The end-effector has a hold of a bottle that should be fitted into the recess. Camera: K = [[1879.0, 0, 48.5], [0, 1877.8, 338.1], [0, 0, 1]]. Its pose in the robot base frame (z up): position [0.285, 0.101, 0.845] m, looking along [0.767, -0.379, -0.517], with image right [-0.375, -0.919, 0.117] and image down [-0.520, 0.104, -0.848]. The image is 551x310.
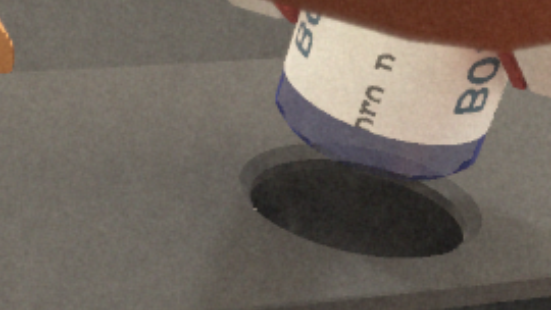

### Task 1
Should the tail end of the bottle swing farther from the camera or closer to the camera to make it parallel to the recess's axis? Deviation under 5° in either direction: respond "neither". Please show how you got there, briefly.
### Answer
Leading end at (372, 133)
10 mm back along its center line: (393, 75)
If it were straight, that would be at (386, 73)
The difference has a component of 0.3 px closer to the camera
At about 2.48 px/mm, that's 0.3 / 2.48 = 0.1 mm
Its tail end leans asin(0.1 / 10) = 1° that way, so its leading end points farther from the camera
=> neither
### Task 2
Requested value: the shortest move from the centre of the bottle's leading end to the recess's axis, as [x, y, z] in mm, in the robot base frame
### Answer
[-0.1, -0.3, 0.0]
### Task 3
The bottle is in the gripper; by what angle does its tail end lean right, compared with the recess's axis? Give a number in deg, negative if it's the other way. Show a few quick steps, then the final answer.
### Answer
Leading end at (372, 133)
10 mm back along its center line: (393, 75)
If it were straight, that would be at (386, 73)
The difference has a component of 6.7 px right
At about 6.73 px/mm, that's 6.7 / 6.73 = 1.0 mm
Its tail end leans asin(1.0 / 10) = 6° that way, so its leading end points left
=> 6
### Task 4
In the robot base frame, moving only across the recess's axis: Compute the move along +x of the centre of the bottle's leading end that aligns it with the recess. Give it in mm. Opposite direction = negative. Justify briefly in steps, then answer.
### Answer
Move right ≈ 0.3 mm, along [-0.59, -0.81, 0.00]
Move farther from the camera ≈ 0.1 mm, along [0.81, -0.59, 0.00]
x: 0.3 × -0.59 + 0.1 × 0.81 = -0.1 mm
=> -0.1
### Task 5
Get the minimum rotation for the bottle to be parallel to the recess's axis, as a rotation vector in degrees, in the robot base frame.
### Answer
[-4, 4, 0]
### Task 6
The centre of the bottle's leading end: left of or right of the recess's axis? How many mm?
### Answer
left, 0.3 mm
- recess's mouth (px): (360, 197)
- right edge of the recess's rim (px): (469, 220)
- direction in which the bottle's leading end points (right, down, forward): [-0.21, 0.81, 0.54]
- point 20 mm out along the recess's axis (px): (387, 80)
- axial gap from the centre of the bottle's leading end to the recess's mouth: 11.1 mm
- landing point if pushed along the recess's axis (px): (358, 197)
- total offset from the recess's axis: 0.3 mm
